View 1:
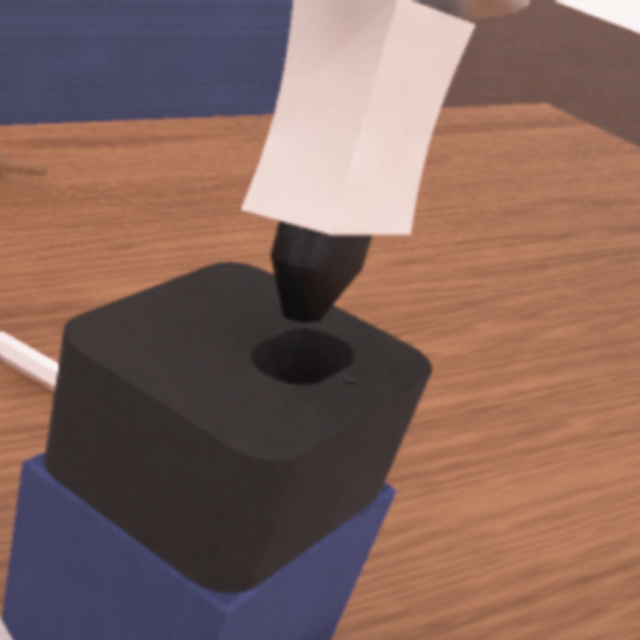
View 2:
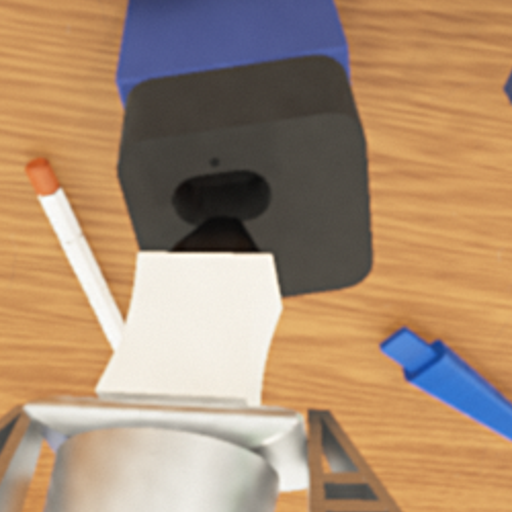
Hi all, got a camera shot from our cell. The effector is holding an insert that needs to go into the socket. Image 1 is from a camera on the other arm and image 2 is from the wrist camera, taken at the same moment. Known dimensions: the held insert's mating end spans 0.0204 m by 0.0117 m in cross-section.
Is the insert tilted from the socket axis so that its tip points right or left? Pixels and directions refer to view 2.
Right

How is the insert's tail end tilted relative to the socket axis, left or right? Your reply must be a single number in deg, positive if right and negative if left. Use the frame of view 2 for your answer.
-11

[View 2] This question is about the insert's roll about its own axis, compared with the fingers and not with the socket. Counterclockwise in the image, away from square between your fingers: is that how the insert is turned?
Yes

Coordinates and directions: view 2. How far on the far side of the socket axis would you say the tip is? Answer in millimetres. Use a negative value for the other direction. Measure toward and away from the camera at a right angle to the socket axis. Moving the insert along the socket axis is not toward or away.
2.4

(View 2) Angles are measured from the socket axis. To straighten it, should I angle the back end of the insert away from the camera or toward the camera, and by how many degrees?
Toward the camera, 11 degrees

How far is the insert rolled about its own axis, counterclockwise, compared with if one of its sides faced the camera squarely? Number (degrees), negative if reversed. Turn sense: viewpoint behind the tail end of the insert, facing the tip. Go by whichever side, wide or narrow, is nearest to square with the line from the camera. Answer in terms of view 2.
19
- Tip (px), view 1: (301, 318)
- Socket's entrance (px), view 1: (303, 355)
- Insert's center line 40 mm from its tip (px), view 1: (368, 75)
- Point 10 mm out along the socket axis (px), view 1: (319, 306)
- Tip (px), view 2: (225, 224)
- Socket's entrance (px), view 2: (222, 198)
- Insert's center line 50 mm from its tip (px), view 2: (180, 417)
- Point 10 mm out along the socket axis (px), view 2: (223, 224)
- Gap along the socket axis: 6.4 mm
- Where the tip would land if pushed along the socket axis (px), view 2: (224, 207)
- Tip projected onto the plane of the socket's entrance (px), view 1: (291, 349)
